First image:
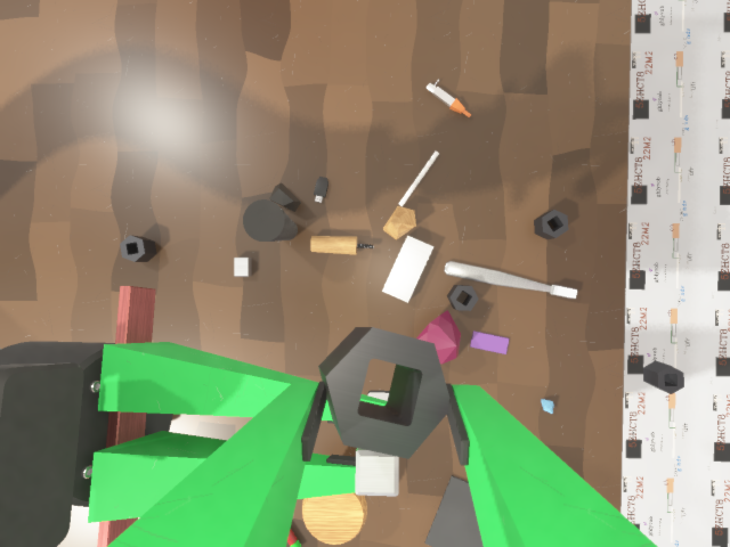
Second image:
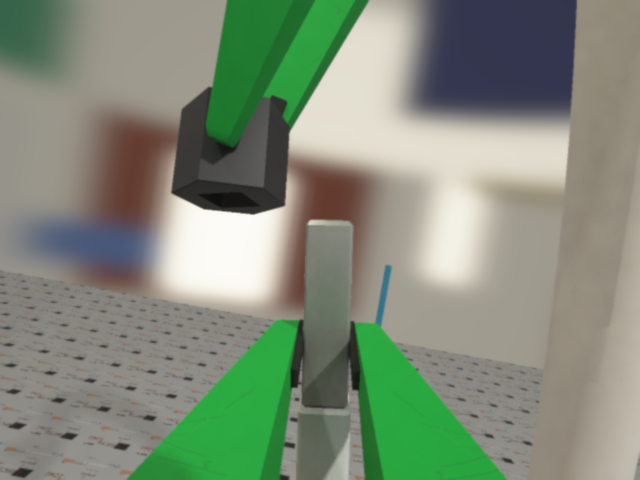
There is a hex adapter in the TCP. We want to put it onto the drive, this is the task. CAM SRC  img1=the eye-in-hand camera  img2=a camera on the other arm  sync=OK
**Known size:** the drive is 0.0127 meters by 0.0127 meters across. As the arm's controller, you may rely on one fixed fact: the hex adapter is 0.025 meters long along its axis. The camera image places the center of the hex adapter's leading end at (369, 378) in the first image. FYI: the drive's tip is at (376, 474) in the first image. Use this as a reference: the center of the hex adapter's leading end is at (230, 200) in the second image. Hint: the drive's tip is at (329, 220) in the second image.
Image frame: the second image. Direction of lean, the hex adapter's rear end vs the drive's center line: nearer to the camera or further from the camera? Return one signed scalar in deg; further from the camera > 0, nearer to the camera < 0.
12.9

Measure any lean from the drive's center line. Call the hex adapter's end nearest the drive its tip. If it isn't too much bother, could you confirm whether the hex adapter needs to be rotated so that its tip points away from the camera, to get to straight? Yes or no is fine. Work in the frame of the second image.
Yes

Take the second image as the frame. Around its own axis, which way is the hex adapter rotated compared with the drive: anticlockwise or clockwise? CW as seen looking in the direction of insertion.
clockwise

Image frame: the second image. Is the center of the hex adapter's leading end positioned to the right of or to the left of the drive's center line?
left

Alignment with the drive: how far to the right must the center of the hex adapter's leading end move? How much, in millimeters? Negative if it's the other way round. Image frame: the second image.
28.0
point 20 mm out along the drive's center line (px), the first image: (375, 503)
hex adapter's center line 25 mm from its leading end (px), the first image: (390, 392)
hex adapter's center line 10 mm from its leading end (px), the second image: (233, 166)
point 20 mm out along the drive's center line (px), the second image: (332, 149)
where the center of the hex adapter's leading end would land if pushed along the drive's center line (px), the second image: (229, 217)
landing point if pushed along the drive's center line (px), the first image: (370, 376)
